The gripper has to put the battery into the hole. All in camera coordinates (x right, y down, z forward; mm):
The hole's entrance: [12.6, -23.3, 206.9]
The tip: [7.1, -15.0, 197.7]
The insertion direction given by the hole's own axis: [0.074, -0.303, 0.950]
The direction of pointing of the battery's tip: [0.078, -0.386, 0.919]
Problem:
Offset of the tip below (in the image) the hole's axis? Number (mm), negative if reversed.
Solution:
+5.1

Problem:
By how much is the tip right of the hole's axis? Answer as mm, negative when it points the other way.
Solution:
-4.6

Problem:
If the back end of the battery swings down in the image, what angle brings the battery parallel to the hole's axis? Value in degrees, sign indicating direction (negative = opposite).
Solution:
-5

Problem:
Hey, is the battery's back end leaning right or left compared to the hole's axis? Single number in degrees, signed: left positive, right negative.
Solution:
0
